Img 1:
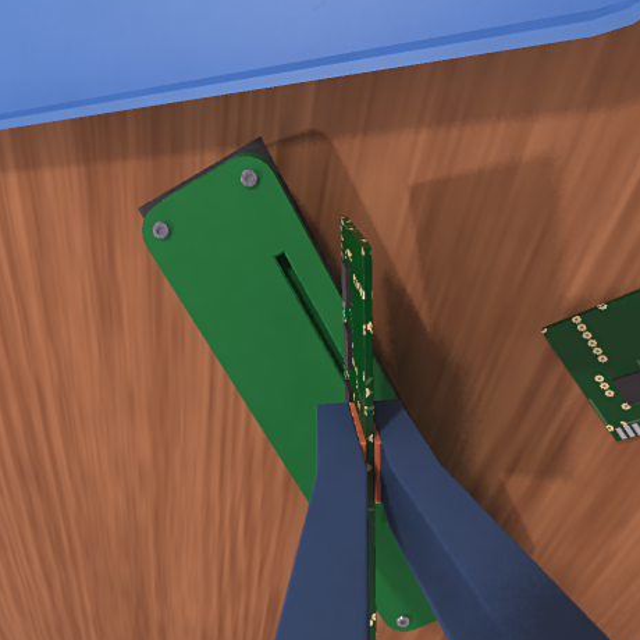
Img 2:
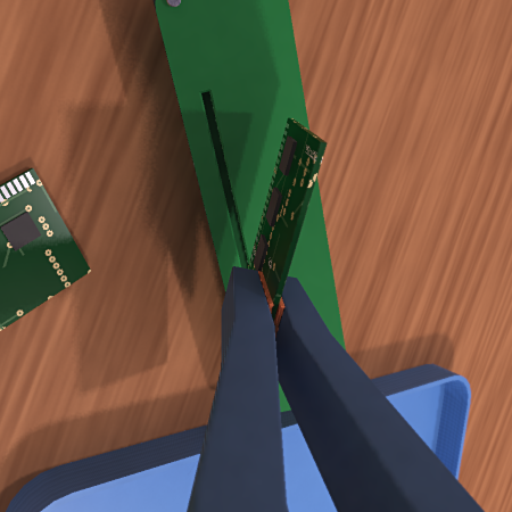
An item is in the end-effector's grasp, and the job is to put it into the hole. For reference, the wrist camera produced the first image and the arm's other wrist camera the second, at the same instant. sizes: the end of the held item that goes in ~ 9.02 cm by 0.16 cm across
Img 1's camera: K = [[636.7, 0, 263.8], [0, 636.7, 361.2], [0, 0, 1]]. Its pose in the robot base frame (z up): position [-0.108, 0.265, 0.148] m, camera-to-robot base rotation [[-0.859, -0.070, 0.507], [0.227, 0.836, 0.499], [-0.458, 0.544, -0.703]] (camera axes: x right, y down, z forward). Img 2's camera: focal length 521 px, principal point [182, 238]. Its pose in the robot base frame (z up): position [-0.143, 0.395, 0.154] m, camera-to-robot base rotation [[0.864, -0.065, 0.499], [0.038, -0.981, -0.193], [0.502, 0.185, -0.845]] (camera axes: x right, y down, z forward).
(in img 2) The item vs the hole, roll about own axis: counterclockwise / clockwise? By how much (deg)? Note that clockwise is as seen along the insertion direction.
clockwise, 25°

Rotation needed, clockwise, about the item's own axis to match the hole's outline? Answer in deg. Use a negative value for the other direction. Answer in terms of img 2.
-25

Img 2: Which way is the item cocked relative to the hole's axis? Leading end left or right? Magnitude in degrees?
0°

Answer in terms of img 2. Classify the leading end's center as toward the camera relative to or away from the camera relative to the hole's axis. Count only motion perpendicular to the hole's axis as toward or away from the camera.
away
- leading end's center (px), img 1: [348, 397]
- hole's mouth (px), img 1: [362, 403]
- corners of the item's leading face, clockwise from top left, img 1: [340, 226], [347, 226], [355, 539], [349, 539]
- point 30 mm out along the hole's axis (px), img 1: [381, 459]
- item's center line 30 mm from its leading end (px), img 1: [365, 456]
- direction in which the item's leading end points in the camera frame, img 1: [0.01, -0.36, 0.93]
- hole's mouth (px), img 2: [238, 236]
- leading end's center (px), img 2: [251, 264]
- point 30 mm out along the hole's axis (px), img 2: [249, 276]
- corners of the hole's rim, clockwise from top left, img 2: [202, 98], [210, 96], [268, 351], [261, 352]
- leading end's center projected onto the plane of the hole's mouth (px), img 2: [248, 254]
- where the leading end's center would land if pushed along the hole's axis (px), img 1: [344, 385]
